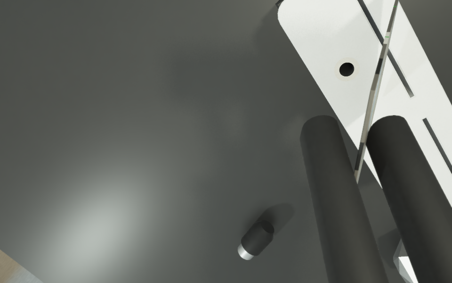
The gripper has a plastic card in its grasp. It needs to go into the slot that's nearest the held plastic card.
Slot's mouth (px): x=385, y=46
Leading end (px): x=386, y=51
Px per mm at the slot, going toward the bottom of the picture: 2.4
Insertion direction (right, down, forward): [0.20, -0.43, 0.88]
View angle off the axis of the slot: 16 degrees
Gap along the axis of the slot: 8.6 mm
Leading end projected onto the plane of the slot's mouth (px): x=382, y=48
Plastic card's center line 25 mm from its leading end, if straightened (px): x=402, y=65
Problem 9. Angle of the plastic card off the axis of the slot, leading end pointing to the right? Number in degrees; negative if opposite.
+14
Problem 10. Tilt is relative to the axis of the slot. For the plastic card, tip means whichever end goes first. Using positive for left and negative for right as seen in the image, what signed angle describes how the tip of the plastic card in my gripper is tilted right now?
-14°
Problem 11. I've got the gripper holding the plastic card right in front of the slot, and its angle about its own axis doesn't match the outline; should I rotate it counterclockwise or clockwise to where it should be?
Rotate it 35° counterclockwise.
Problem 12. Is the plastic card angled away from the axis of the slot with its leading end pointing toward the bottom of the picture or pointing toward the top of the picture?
Up
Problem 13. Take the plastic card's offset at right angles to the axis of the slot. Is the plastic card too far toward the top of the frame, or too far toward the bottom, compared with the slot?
Too far toward the bottom
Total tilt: 19 degrees
